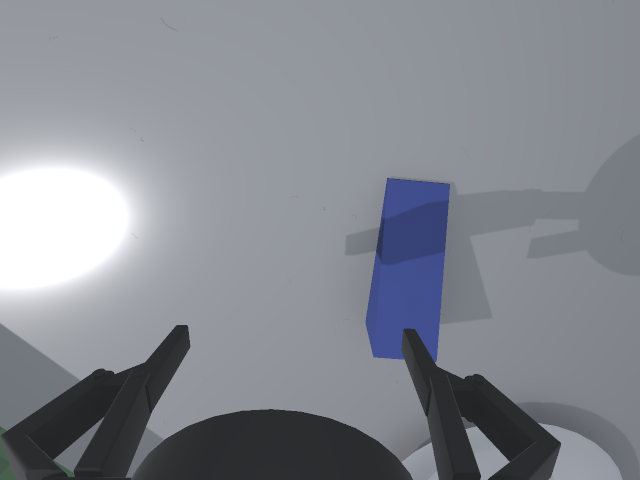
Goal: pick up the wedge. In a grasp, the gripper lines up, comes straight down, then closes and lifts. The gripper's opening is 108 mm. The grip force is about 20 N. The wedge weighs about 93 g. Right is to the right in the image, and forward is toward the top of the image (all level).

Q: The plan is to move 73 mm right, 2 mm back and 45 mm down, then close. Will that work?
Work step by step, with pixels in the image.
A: Open fingertips: (330, 298) and (501, 300)
Their height above the table: 34 mm
Way in: clear.
Between the pads: nothing. They close 4 mm short of it.
Answer: No.
